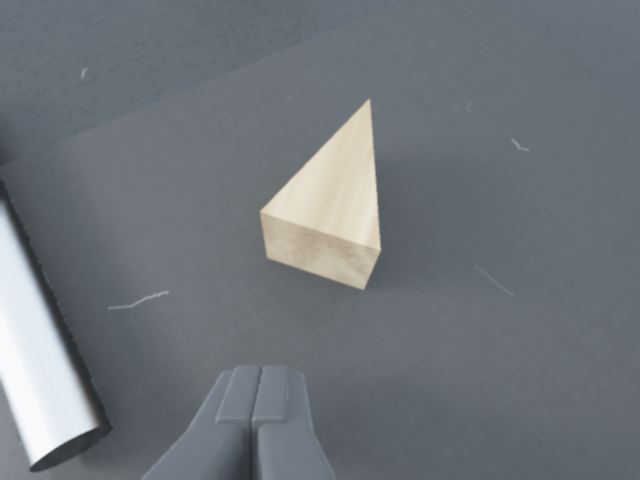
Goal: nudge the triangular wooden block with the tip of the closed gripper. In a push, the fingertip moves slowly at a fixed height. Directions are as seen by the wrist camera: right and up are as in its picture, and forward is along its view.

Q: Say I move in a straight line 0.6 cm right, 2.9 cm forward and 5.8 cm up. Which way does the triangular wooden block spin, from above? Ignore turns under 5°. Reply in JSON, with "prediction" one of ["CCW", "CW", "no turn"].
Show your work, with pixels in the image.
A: The push goes from (262, 406) to (292, 207).
In the image, it goes mostly up.
The center of mass is at (333, 209).
The push's line passes left of the center of mass.
Pushing up, left of the center of mass, turns it clockwise.
Answer: {"prediction": "CW"}
